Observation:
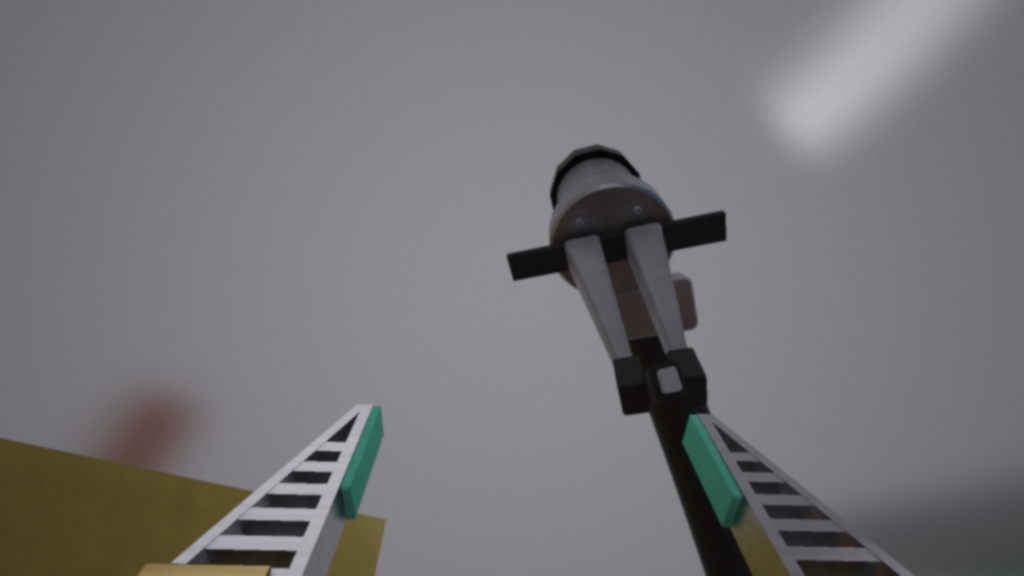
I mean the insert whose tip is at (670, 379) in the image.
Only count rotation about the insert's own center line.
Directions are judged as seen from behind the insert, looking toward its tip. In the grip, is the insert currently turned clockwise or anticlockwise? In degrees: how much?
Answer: Clockwise, 4 degrees

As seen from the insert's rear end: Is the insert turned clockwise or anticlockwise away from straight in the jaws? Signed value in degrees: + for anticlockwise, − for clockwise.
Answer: -4

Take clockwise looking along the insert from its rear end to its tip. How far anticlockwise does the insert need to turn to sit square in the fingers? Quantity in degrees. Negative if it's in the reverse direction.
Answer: 4
